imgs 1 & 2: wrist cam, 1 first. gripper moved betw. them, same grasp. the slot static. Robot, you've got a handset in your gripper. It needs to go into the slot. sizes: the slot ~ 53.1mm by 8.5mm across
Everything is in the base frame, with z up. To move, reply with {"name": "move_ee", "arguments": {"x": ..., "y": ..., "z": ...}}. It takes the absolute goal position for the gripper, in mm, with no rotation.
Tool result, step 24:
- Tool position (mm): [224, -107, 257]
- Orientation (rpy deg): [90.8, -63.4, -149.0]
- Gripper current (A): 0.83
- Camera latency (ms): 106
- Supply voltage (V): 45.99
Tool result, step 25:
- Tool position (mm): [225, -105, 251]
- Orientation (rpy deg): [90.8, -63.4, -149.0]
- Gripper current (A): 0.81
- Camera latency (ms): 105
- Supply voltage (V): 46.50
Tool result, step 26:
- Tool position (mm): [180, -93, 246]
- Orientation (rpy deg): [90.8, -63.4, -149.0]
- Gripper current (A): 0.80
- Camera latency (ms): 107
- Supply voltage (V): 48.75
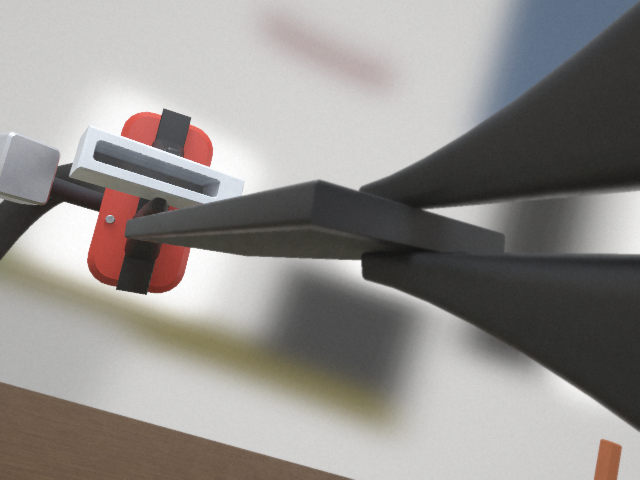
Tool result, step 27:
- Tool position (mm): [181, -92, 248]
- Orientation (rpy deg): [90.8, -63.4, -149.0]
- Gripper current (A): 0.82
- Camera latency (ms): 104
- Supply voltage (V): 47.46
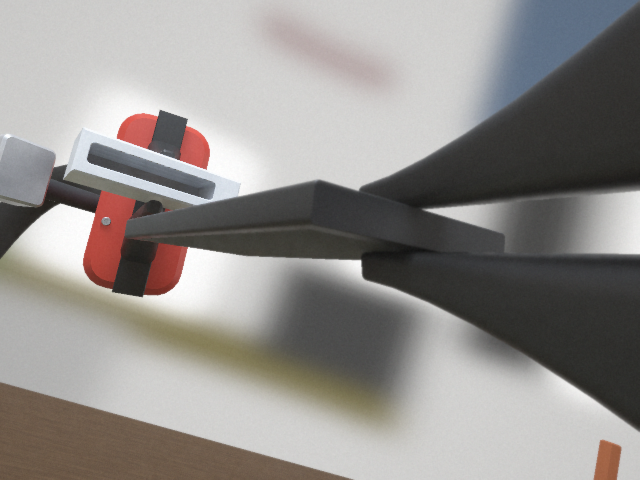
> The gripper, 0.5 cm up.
{"name": "move_ee", "arguments": {"x": 181, "y": -92, "z": 253}}
